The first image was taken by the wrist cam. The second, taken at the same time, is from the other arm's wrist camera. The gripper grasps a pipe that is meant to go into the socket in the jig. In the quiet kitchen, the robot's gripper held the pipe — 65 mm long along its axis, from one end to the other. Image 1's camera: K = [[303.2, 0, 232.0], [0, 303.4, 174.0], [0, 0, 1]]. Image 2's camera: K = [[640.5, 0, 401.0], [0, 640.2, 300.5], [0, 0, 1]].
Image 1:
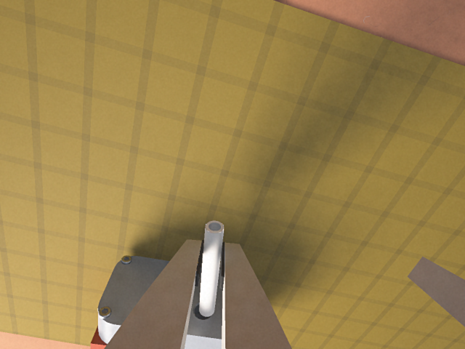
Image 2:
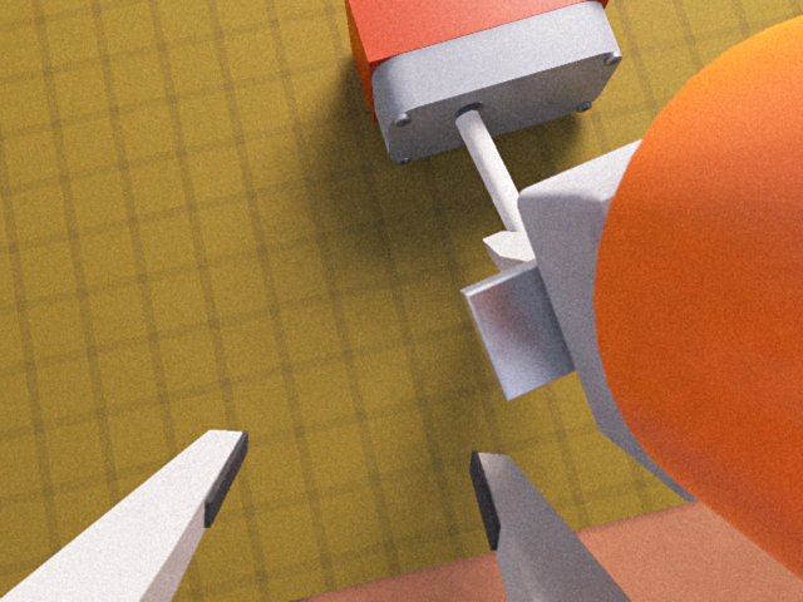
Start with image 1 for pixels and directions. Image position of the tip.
(206, 309)
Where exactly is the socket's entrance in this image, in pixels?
(202, 310)
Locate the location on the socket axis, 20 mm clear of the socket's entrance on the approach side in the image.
(208, 289)
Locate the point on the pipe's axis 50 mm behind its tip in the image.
(212, 248)
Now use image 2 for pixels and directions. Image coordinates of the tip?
(466, 117)
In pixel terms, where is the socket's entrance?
(469, 110)
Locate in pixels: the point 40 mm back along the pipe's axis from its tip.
(512, 211)
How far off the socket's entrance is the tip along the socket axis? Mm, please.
2 mm
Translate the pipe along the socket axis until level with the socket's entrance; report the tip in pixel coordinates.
(464, 111)
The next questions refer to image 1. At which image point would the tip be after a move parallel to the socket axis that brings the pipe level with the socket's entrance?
(206, 312)
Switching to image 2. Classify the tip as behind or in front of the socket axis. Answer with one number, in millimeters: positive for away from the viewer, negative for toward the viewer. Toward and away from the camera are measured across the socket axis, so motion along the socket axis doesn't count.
-1
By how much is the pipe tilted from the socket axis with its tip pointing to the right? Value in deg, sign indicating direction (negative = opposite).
-6
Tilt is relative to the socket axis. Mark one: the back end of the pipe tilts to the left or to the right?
right
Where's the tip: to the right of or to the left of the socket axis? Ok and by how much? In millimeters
left, 2 mm
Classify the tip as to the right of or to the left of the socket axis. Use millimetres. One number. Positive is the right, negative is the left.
-2
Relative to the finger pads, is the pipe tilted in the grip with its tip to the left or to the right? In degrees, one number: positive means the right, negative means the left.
0
